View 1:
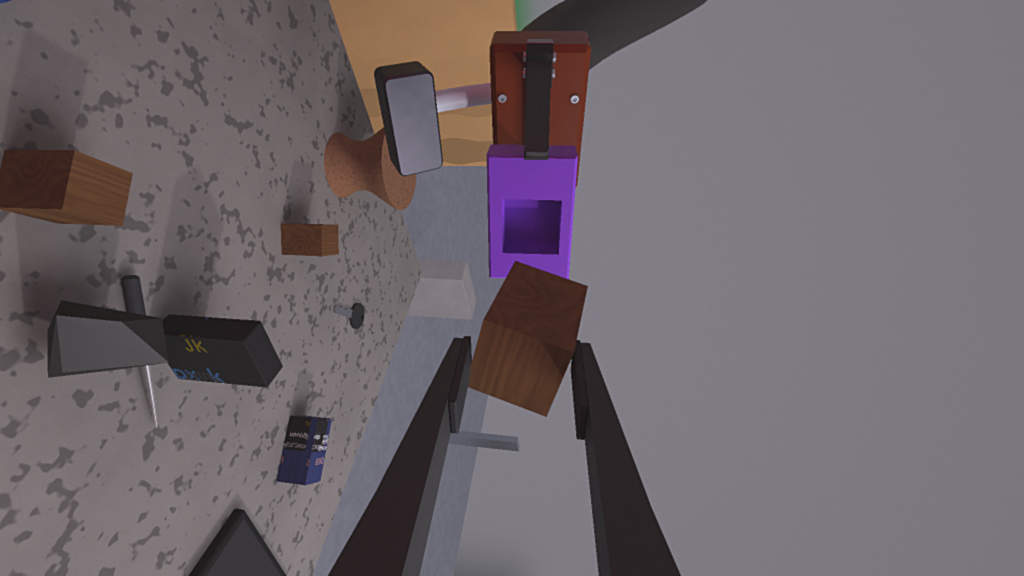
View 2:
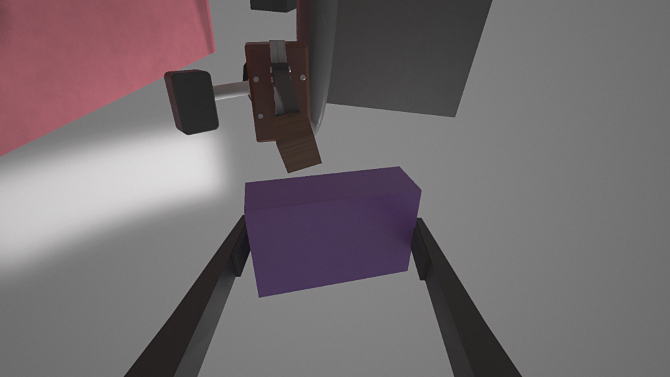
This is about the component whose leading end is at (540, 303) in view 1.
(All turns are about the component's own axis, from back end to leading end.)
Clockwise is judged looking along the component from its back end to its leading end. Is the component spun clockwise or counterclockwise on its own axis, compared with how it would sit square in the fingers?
Clockwise

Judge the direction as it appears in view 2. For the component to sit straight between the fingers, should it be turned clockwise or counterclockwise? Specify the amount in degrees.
Clockwise, 14 degrees

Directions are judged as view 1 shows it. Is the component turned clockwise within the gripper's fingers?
Yes

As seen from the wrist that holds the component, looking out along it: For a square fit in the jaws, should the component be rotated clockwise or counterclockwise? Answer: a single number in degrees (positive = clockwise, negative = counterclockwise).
-14
